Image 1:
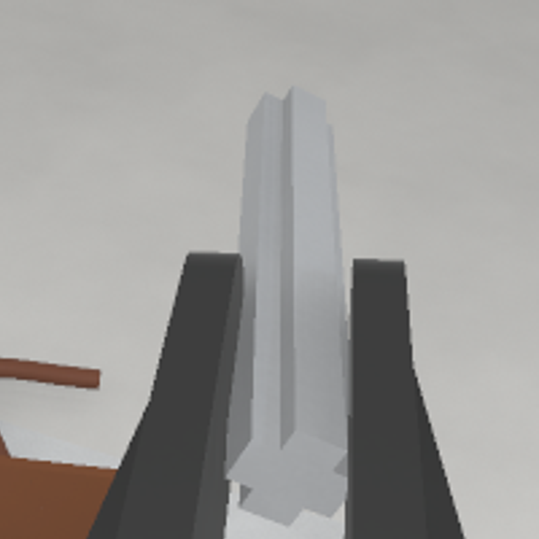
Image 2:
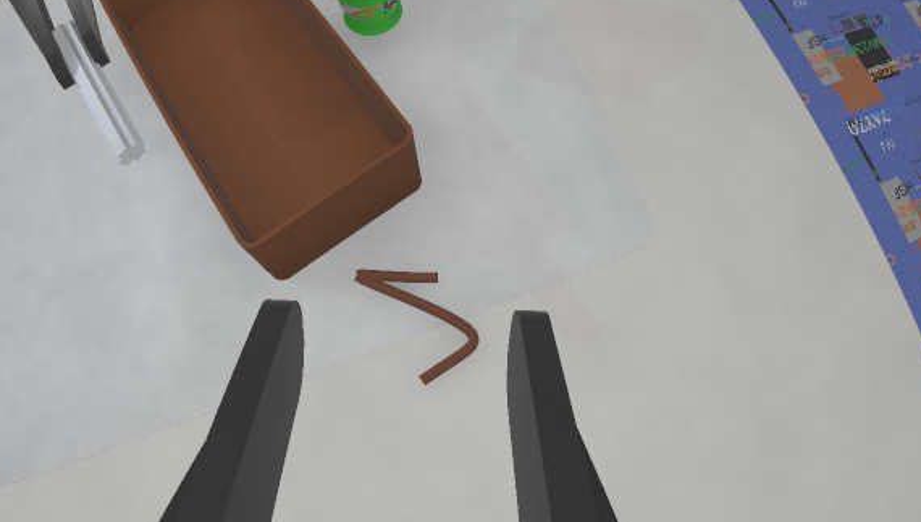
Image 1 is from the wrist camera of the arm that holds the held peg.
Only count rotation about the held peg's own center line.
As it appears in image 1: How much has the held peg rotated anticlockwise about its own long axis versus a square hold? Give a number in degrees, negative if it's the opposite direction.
-28
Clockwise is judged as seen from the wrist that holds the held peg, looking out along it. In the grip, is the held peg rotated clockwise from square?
yes
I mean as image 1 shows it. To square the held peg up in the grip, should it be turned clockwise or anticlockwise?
anticlockwise
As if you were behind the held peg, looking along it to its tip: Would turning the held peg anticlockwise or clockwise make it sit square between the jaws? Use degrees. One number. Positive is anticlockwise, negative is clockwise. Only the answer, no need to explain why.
28
